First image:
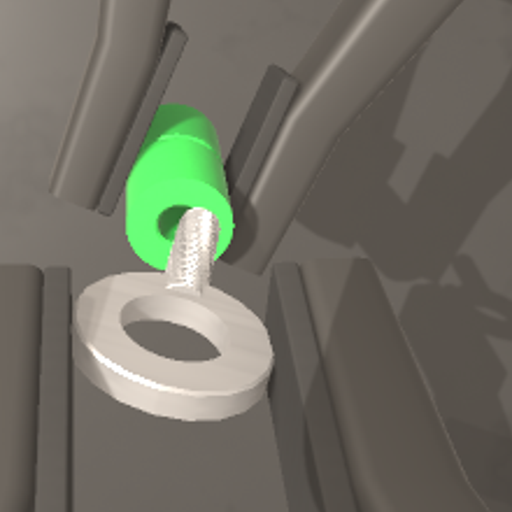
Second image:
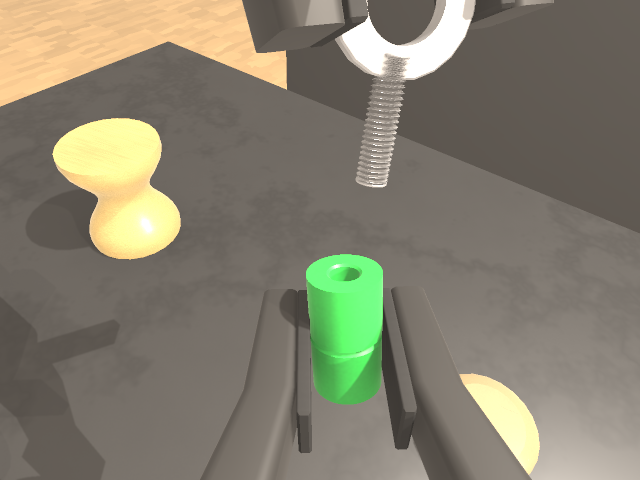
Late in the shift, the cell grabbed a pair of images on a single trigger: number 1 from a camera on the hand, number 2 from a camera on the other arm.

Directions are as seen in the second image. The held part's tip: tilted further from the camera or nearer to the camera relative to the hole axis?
Nearer
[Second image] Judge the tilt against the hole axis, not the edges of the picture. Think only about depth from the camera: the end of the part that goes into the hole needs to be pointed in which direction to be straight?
Away from the camera
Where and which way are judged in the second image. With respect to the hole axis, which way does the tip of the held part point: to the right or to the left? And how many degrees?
10° left
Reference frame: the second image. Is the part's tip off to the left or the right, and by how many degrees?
The left, 10°
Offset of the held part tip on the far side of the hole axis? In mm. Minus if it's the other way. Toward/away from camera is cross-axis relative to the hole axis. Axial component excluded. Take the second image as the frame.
-11.4
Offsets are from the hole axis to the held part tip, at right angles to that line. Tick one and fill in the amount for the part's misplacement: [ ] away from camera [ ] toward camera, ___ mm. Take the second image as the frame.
Toward camera, 11.4 mm
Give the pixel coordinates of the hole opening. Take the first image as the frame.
[179, 226]
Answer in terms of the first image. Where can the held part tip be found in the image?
[200, 225]
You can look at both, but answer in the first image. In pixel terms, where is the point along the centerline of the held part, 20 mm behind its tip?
[178, 313]
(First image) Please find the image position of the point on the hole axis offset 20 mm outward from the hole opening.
[186, 303]
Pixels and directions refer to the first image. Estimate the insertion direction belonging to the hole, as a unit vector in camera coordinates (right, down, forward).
[0.00, -0.42, 0.91]
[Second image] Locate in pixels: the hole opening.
[344, 272]
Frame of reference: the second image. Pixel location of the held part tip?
[370, 182]
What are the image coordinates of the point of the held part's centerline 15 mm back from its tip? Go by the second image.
[389, 80]
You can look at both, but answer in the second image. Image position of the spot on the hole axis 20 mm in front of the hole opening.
[341, 175]
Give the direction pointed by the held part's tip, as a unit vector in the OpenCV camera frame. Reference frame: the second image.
[-0.13, 0.91, 0.39]
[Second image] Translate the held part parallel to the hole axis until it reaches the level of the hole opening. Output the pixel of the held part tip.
[370, 304]
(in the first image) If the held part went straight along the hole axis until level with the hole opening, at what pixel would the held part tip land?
[190, 147]
